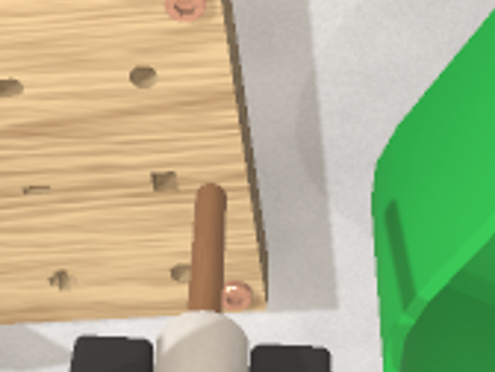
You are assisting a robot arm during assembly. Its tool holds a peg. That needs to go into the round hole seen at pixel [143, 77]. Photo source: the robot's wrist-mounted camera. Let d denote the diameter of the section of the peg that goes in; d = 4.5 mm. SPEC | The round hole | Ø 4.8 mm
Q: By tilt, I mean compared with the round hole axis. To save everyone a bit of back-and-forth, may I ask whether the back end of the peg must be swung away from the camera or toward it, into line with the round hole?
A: Away
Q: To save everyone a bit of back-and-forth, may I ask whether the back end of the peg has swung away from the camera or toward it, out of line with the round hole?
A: Toward
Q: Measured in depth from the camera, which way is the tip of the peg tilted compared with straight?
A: Away from the camera
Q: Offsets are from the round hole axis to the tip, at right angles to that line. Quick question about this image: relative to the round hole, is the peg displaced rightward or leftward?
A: It's displaced rightward.
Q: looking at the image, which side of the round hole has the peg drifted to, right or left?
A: right
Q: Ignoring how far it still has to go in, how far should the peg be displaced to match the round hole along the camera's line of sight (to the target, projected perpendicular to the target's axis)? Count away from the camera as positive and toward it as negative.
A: +3.6 mm
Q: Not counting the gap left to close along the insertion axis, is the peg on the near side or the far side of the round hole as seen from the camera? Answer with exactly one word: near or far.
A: near
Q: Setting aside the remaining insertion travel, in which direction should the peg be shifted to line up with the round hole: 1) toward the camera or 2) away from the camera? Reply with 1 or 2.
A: 2
